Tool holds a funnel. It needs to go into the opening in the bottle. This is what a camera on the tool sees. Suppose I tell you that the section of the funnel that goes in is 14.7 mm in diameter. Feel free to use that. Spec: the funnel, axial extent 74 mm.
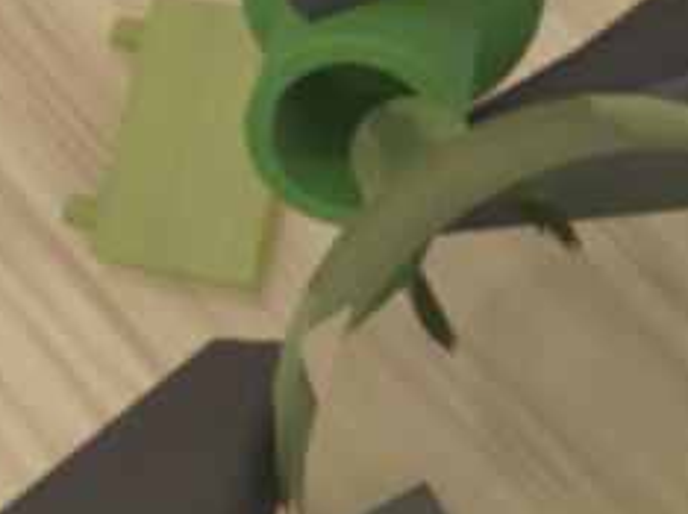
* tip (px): [408, 152]
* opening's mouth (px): [352, 137]
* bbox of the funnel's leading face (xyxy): [351, 96, 464, 207]
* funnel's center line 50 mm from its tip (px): [534, 327]
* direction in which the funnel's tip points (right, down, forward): [-0.25, -0.25, 0.94]
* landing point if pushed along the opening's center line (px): [412, 132]
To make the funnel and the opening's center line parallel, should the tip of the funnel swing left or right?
right
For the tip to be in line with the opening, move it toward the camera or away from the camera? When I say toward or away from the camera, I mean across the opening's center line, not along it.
away
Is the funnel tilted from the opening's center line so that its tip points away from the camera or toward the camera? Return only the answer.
away
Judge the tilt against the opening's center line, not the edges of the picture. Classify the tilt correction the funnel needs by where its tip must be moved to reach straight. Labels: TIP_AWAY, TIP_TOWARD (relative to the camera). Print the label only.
TIP_TOWARD
